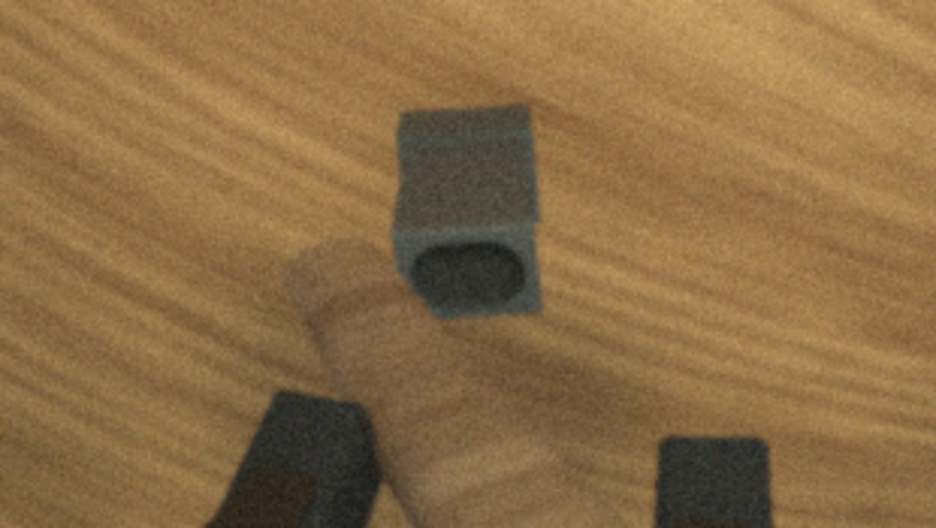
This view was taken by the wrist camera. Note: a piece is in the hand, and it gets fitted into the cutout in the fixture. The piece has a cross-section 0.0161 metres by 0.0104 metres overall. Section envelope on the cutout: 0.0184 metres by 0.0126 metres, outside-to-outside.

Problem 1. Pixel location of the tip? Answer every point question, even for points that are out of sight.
[334, 270]
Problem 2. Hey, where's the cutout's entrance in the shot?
[468, 276]
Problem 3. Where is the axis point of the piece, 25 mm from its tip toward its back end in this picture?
[379, 340]
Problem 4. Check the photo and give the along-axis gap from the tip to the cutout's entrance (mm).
4.5 mm
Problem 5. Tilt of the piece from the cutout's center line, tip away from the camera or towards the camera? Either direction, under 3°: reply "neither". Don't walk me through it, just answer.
away
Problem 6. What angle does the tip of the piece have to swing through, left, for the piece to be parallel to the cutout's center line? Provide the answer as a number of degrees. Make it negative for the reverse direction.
-20
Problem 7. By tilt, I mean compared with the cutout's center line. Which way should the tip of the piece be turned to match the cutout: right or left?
Right
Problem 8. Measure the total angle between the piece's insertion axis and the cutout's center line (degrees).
23°
